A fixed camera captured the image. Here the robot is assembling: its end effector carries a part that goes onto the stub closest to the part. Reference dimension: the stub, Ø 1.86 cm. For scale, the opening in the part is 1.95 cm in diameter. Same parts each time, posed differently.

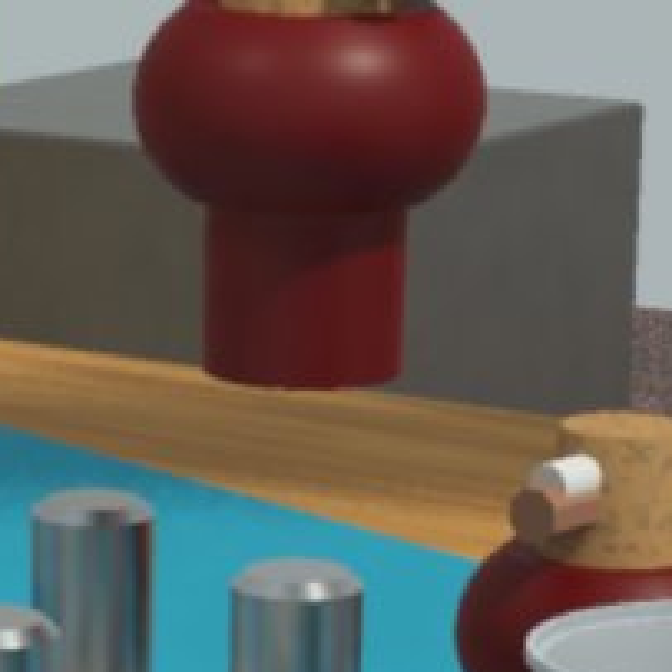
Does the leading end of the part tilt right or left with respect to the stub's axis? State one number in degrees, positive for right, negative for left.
0
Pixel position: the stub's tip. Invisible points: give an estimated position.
[297, 570]
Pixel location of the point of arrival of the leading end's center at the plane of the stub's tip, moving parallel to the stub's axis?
[297, 570]

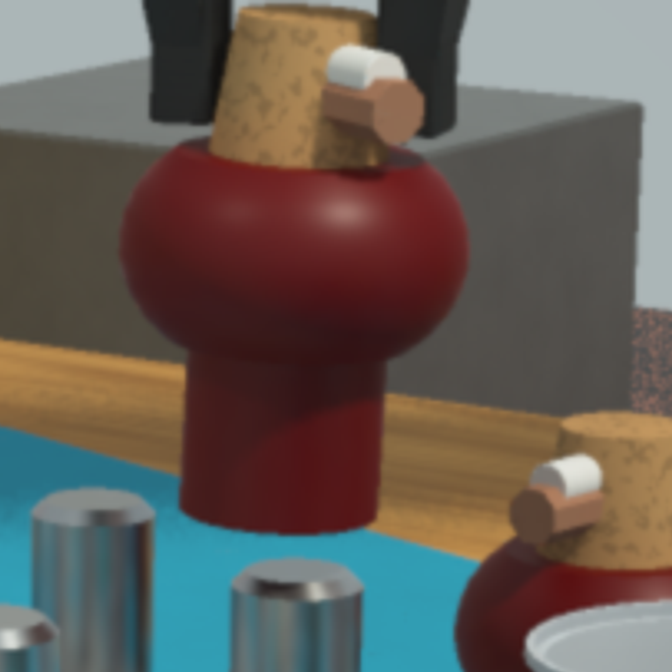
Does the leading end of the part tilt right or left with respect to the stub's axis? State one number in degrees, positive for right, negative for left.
-2
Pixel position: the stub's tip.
[297, 570]
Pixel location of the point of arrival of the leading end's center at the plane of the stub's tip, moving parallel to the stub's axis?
[276, 570]

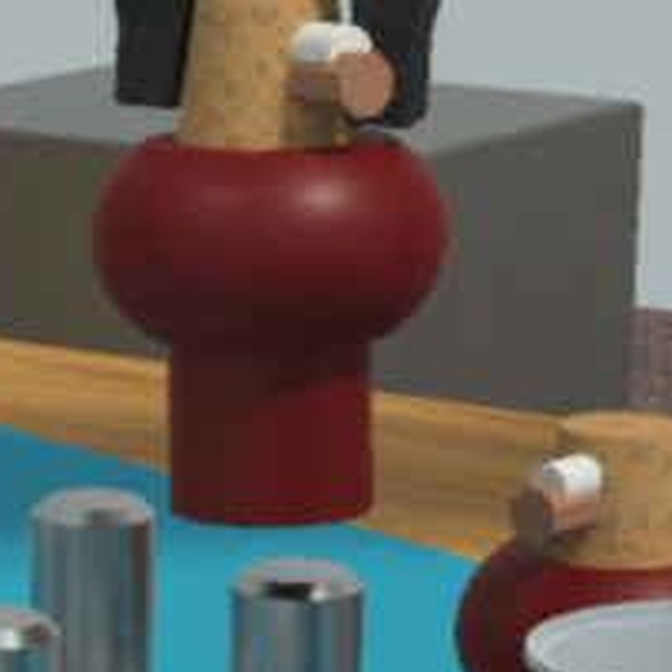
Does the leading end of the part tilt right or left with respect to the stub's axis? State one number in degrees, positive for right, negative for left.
2
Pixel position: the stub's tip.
[297, 570]
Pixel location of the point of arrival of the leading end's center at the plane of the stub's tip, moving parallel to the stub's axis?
[269, 593]

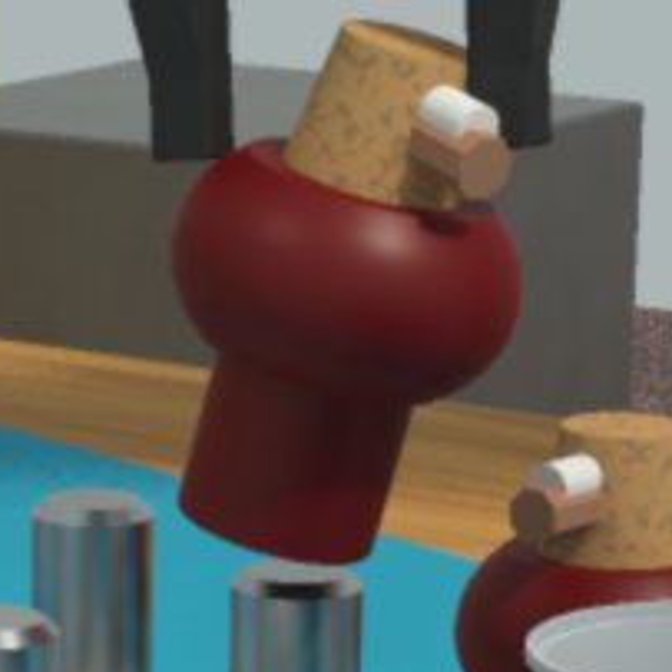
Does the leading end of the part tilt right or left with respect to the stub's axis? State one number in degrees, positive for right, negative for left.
-14
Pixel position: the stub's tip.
[297, 570]
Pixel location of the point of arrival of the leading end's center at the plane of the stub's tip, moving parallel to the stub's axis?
[272, 588]

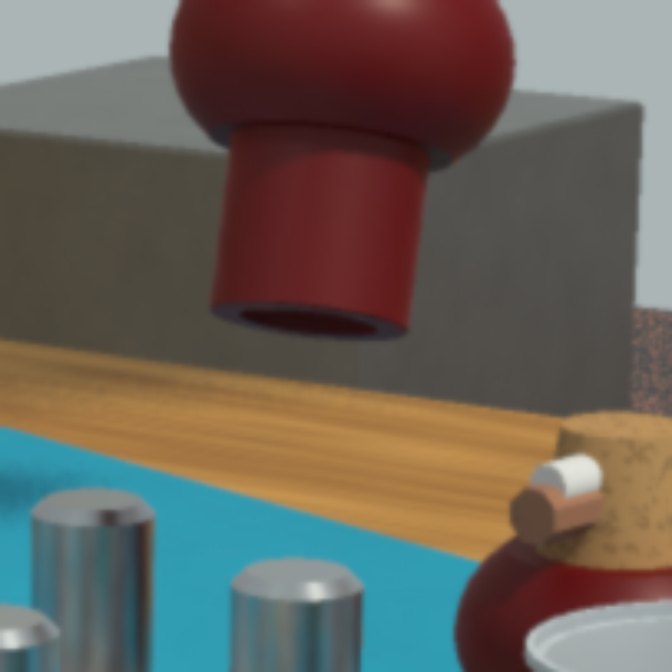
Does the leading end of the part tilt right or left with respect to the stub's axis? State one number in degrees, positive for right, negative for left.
-6
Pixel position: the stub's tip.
[297, 570]
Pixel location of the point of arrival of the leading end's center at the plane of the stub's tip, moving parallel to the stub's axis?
[302, 564]

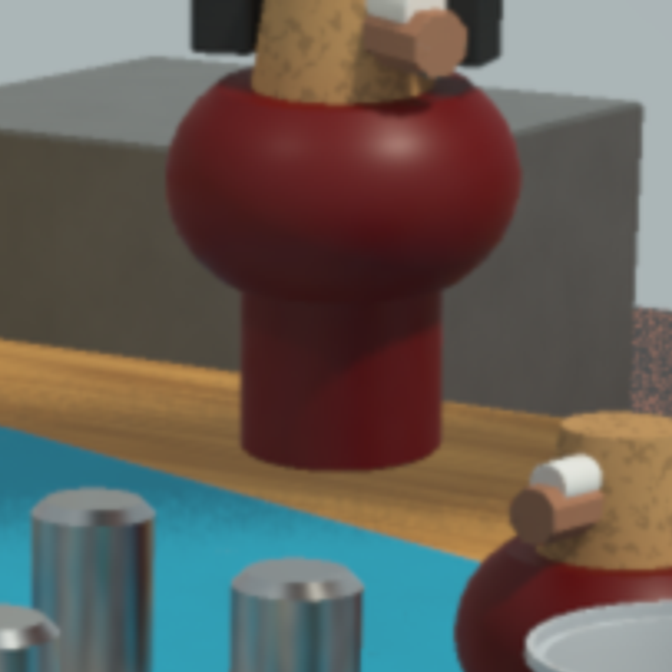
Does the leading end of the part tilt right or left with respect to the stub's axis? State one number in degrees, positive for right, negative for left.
1
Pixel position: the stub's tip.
[297, 570]
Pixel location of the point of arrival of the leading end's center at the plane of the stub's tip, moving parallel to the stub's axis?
[336, 574]

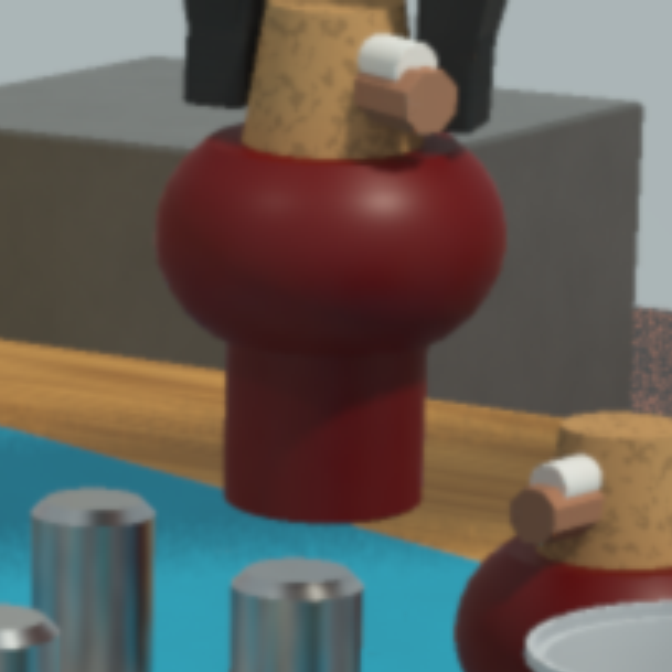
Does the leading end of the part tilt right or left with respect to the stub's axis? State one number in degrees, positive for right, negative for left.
0
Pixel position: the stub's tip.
[297, 570]
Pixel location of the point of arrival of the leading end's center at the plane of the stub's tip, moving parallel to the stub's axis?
[320, 568]
